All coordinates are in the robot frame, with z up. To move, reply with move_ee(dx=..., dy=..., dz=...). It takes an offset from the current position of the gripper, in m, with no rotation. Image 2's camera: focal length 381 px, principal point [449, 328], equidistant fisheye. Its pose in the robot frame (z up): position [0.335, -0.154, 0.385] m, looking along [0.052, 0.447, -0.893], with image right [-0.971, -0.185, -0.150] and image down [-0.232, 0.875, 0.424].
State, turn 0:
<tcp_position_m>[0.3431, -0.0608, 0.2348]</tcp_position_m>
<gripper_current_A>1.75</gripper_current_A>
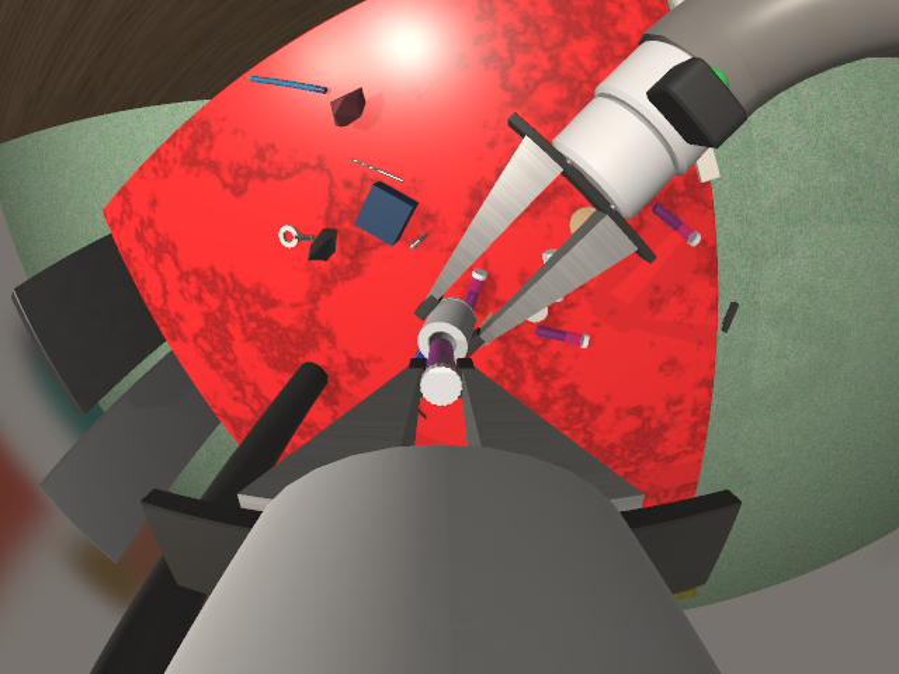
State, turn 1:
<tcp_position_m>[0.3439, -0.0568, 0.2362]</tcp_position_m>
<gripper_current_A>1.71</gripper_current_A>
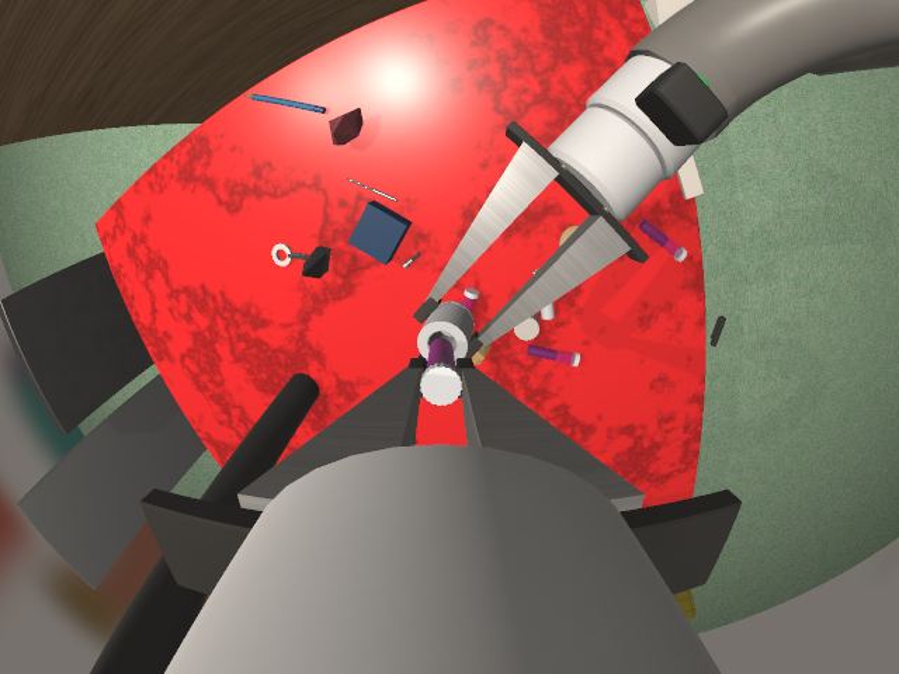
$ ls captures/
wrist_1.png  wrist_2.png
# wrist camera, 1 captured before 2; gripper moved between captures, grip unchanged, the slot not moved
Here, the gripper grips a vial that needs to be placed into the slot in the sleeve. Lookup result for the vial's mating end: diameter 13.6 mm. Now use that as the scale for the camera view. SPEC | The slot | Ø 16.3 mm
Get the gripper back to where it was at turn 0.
move_ee(dx=-0.0008, dy=-0.0040, dz=-0.0014)

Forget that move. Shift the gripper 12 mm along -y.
move_ee(dx=0.0000, dy=-0.0120, dz=0.0000)
